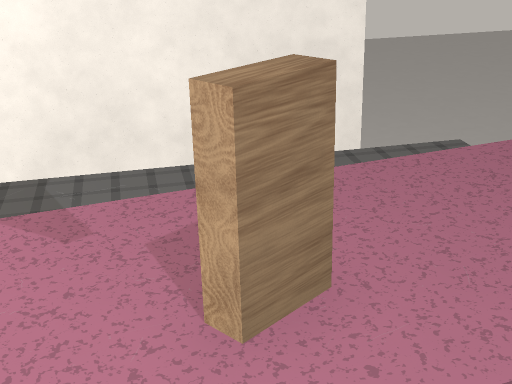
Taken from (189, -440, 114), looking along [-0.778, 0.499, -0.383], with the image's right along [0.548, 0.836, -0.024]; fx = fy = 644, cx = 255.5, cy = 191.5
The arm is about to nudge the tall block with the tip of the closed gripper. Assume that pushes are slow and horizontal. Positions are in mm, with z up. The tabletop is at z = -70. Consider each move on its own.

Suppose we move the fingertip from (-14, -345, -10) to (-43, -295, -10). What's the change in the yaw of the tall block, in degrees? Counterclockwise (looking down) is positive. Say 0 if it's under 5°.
0

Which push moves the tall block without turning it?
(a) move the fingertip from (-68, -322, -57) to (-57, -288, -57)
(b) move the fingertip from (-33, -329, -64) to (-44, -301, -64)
(b)

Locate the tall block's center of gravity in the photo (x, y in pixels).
(268, 195)
